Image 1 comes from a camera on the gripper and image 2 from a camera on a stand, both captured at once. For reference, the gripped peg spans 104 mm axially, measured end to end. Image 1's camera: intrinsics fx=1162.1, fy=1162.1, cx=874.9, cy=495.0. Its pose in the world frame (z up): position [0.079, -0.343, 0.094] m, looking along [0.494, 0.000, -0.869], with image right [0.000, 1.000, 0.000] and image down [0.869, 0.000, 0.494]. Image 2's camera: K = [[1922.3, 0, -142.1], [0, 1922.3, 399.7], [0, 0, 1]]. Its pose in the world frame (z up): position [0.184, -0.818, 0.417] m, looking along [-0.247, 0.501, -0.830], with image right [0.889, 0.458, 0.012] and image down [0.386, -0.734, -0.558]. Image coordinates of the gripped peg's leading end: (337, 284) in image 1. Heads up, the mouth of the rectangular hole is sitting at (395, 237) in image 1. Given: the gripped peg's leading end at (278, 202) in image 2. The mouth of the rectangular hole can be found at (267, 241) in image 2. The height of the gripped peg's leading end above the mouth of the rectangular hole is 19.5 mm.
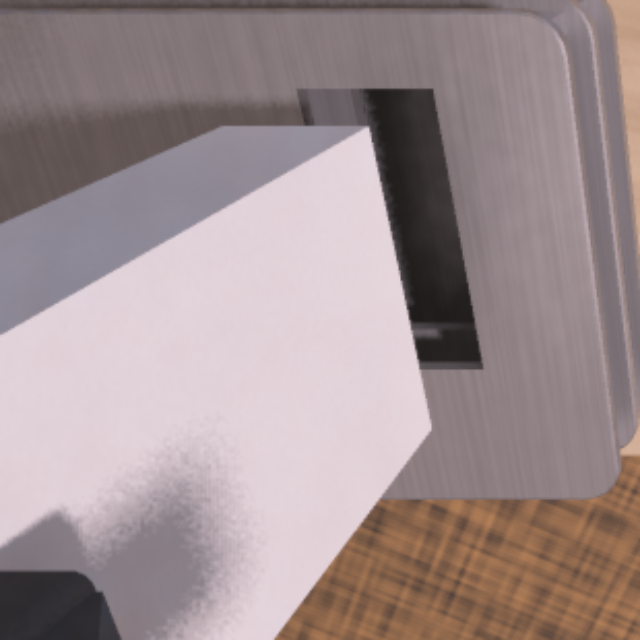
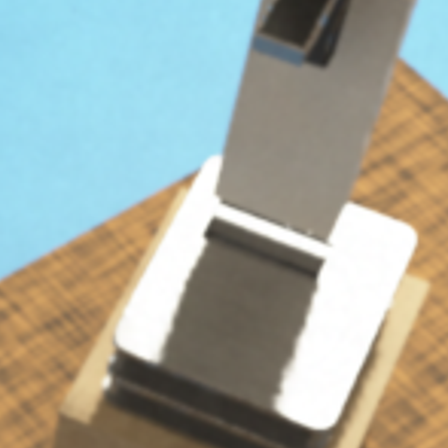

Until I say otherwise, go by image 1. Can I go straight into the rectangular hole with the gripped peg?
Yes. It's lined up and straight, so slide it straight in.
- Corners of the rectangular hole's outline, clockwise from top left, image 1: (296, 88), (433, 88), (483, 370), (362, 370)
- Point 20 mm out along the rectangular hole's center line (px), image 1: (338, 285)
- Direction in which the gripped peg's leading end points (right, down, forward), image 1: [0.00, -0.49, 0.87]
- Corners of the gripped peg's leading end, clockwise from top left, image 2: (231, 165), (342, 207), (326, 240), (214, 197)
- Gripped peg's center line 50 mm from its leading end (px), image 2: (311, 92)
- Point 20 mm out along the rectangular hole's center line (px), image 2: (279, 201)
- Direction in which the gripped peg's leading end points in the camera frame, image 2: [-0.01, 0.56, 0.83]
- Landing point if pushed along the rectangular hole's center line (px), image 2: (266, 241)
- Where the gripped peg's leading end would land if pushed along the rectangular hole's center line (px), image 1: (393, 237)
